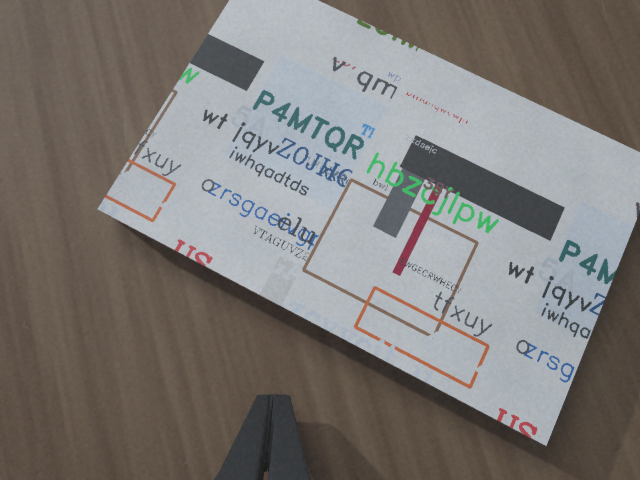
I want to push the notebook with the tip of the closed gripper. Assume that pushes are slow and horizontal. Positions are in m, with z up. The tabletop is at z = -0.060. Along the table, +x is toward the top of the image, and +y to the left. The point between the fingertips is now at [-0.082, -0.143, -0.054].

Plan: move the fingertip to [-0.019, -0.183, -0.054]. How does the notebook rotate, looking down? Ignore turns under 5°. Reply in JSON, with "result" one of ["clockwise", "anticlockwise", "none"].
{"result": "anticlockwise"}

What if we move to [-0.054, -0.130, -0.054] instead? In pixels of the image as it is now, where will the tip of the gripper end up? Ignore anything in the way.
[231, 294]
